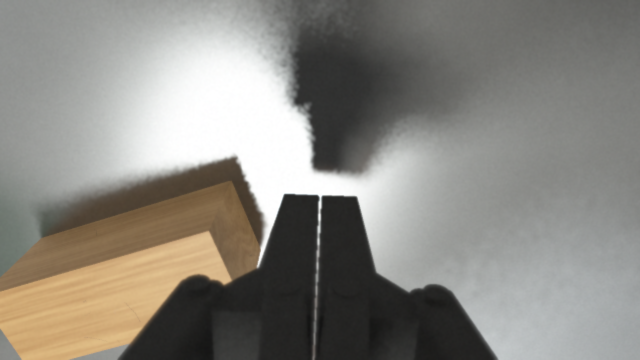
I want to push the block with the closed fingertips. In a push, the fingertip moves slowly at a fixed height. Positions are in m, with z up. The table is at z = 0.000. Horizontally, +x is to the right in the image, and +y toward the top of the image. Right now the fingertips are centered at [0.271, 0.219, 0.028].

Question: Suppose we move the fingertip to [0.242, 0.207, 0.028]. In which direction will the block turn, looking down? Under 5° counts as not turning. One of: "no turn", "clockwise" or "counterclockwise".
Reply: no turn
